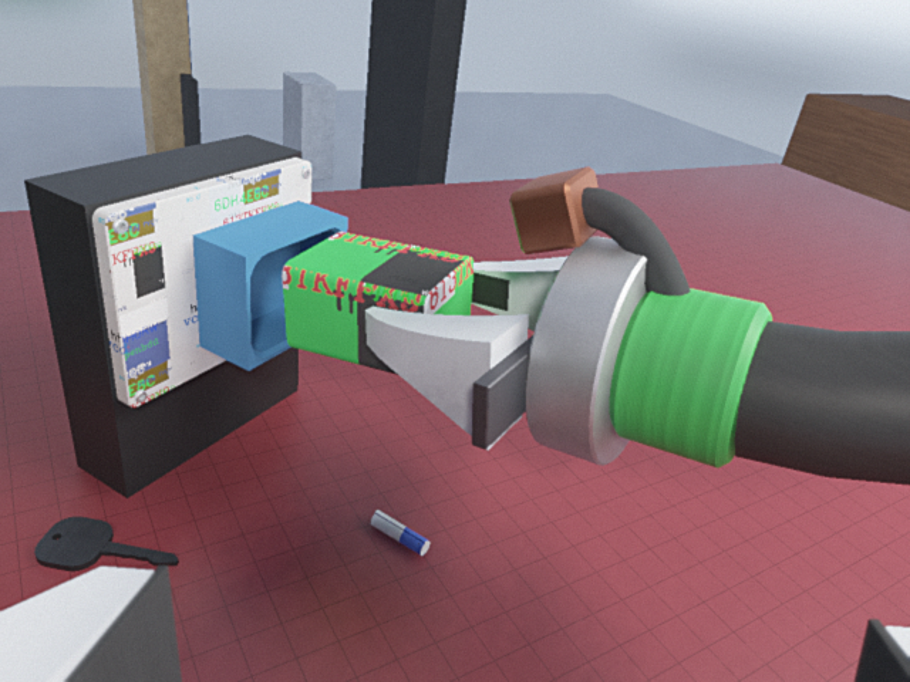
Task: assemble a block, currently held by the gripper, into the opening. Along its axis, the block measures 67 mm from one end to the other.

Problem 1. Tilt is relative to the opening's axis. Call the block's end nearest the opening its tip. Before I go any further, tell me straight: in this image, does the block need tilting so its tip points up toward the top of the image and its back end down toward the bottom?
Yes
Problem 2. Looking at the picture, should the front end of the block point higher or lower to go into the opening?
higher
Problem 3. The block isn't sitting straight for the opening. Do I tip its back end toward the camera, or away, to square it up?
Toward
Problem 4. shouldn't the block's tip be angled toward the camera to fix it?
no
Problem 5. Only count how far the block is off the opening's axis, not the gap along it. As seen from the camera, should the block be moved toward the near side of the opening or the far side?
far
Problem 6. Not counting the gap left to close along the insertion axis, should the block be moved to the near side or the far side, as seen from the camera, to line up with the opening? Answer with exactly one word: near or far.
far
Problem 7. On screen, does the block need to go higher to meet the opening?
No
